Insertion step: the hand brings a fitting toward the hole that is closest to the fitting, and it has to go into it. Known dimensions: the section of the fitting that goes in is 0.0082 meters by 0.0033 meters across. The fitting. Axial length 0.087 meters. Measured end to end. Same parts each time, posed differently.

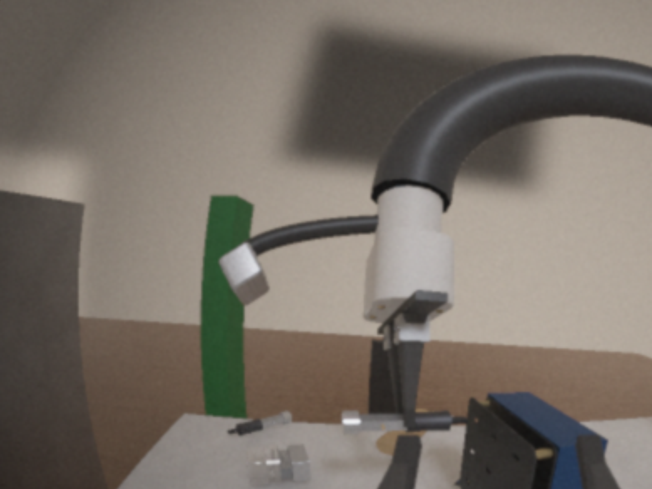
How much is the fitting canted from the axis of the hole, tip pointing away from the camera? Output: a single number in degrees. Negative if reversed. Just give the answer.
0
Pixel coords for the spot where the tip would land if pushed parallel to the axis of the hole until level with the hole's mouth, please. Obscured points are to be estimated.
(472, 419)

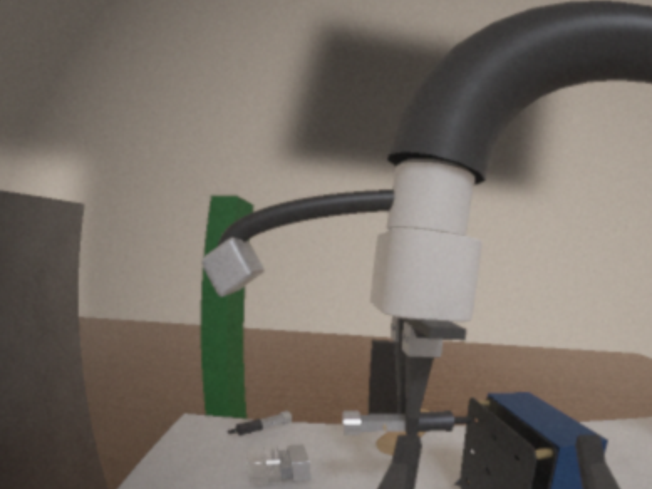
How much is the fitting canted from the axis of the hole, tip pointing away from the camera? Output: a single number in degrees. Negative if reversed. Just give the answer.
0
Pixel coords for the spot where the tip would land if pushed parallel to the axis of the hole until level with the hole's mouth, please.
(475, 419)

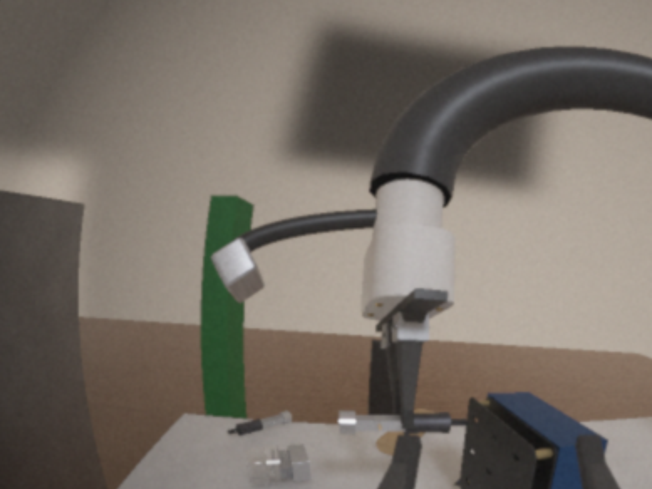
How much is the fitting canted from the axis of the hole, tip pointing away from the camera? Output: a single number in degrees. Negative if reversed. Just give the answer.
-2
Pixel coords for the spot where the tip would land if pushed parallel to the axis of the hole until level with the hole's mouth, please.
(477, 421)

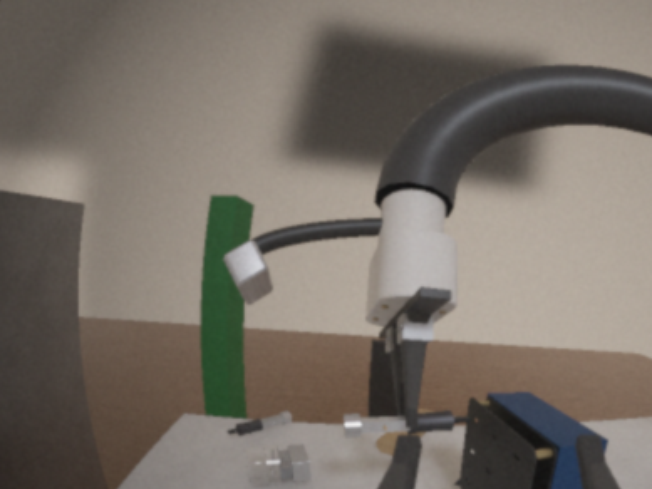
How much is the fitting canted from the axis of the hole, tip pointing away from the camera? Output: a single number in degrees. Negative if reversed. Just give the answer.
-1
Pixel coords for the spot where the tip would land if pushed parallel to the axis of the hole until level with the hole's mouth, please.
(474, 418)

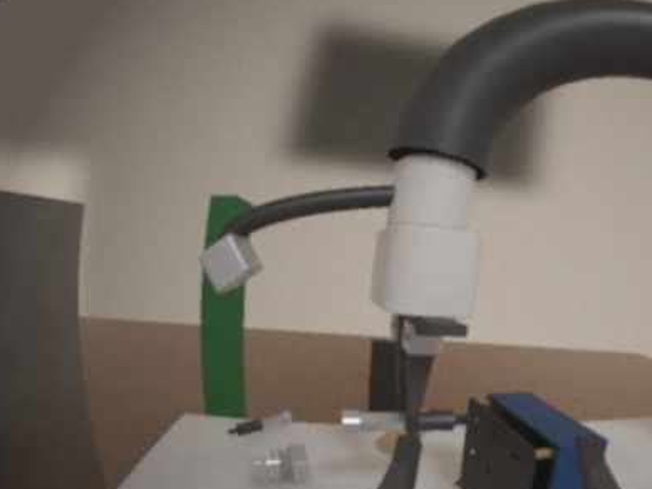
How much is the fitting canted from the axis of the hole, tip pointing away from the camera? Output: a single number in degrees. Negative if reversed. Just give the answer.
0
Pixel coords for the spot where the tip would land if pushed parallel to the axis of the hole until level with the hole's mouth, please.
(477, 418)

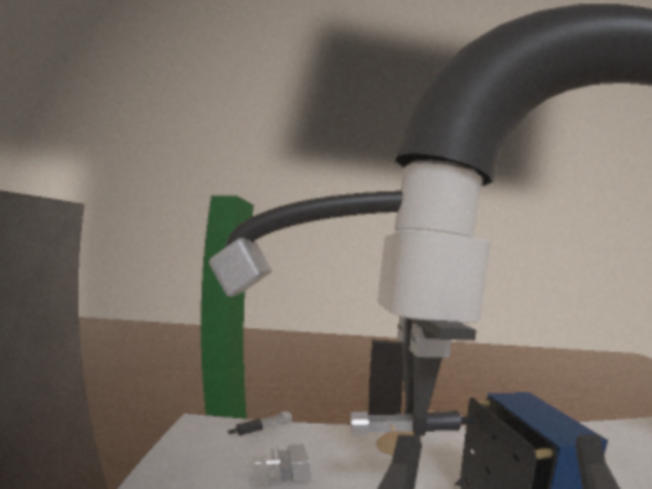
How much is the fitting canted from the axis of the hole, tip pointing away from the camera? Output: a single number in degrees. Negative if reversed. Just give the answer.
0
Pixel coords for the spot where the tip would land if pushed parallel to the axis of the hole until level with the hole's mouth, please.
(475, 419)

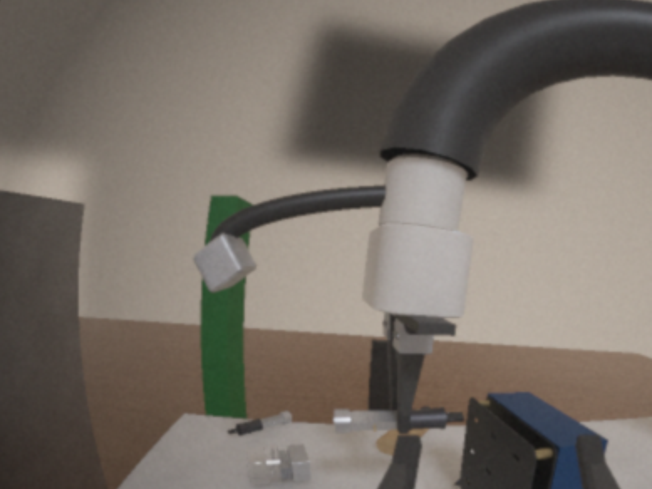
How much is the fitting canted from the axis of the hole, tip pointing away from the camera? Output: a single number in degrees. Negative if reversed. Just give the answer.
-5
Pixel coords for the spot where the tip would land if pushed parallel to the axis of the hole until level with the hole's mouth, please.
(477, 416)

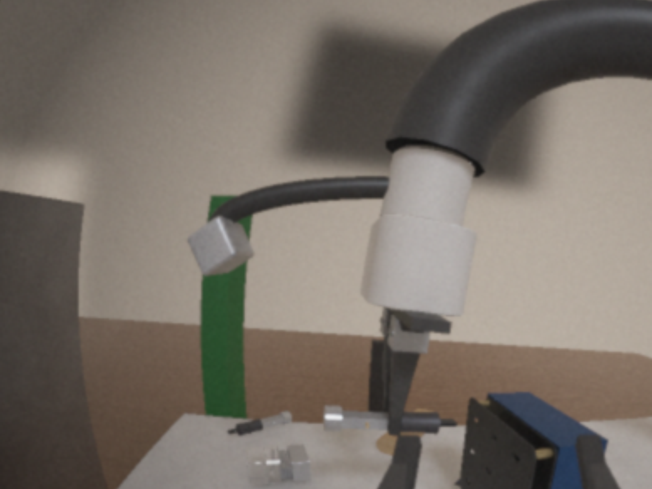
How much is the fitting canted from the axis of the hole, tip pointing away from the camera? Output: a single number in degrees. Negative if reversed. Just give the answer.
+3
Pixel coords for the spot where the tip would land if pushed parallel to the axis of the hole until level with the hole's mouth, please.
(479, 422)
